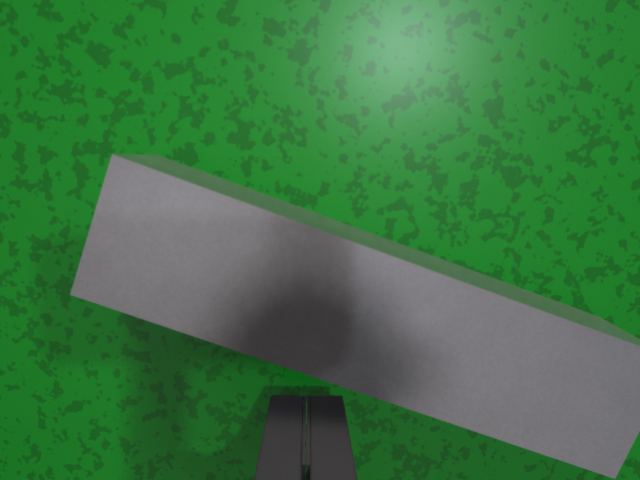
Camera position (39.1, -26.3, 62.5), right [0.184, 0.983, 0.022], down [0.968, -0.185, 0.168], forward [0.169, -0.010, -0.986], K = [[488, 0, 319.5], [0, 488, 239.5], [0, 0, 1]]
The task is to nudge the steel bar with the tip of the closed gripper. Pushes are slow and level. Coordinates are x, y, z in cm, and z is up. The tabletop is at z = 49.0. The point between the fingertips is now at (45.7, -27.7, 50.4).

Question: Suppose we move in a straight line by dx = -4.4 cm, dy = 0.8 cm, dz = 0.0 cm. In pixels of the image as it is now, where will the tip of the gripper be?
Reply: (306, 250)

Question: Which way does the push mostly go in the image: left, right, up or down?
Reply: up

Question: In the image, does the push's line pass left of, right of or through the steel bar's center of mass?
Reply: Left of it

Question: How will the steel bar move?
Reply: It slides, and turns clockwise by about 25° (seen from above).
